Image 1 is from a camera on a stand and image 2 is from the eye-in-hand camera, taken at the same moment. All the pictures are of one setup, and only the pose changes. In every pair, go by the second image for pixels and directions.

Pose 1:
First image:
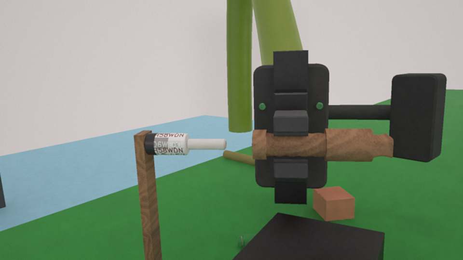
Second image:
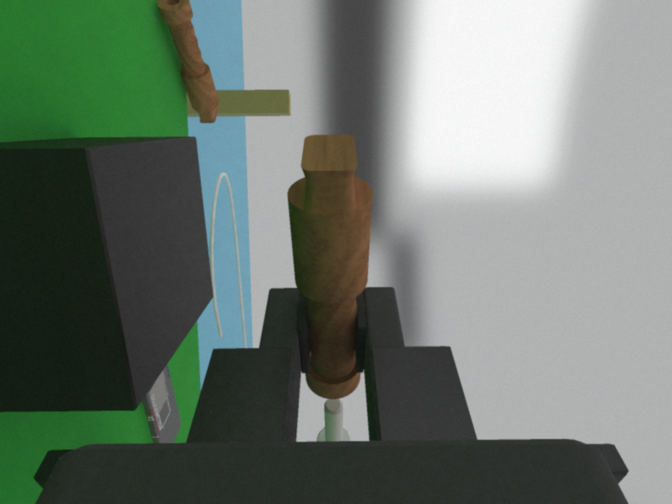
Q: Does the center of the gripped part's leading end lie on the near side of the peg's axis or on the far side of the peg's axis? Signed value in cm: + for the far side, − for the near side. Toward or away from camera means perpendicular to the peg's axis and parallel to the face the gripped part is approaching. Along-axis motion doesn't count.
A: 0.00

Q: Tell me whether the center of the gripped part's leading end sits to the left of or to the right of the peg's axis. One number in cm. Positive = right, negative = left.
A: 0.00
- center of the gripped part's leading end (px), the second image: (333, 375)
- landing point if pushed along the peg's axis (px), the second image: (333, 404)

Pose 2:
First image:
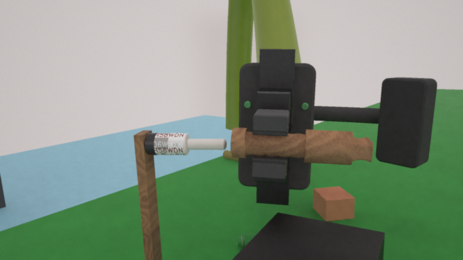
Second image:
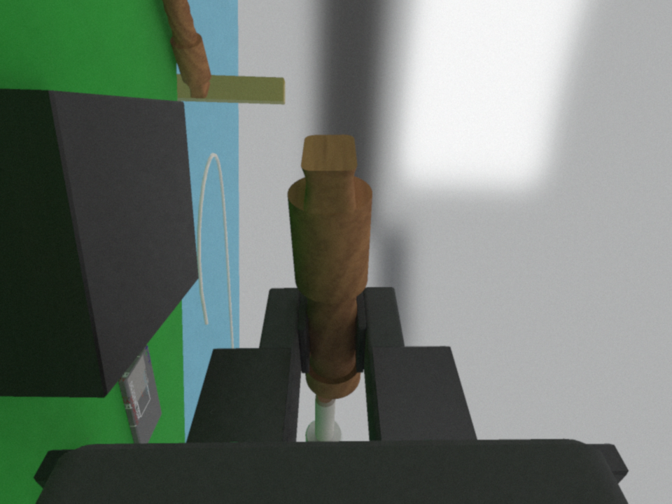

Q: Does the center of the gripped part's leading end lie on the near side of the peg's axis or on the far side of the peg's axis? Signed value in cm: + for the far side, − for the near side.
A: 0.45

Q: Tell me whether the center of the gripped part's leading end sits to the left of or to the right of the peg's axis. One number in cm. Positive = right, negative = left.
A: 0.22
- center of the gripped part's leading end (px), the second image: (333, 375)
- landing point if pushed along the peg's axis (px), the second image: (332, 384)

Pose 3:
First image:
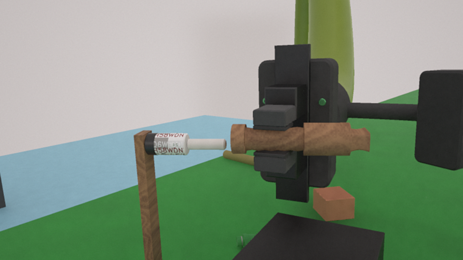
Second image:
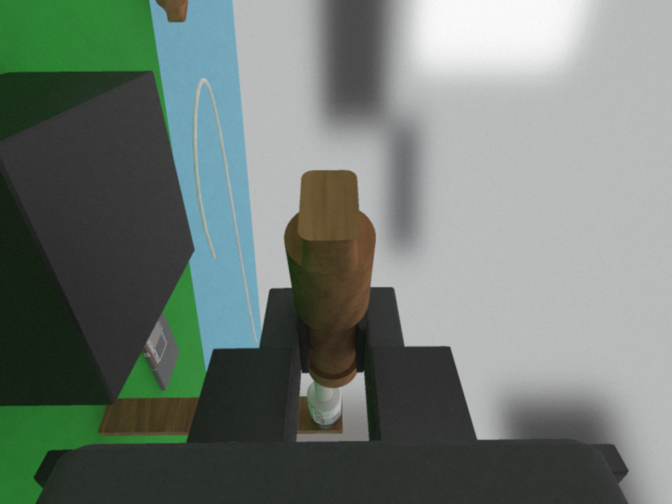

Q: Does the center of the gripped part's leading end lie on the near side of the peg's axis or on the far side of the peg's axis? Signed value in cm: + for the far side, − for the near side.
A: 0.11

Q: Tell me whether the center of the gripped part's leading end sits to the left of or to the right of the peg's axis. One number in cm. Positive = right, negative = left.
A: 0.39
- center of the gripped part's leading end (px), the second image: (333, 362)
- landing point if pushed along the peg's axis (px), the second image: (333, 367)
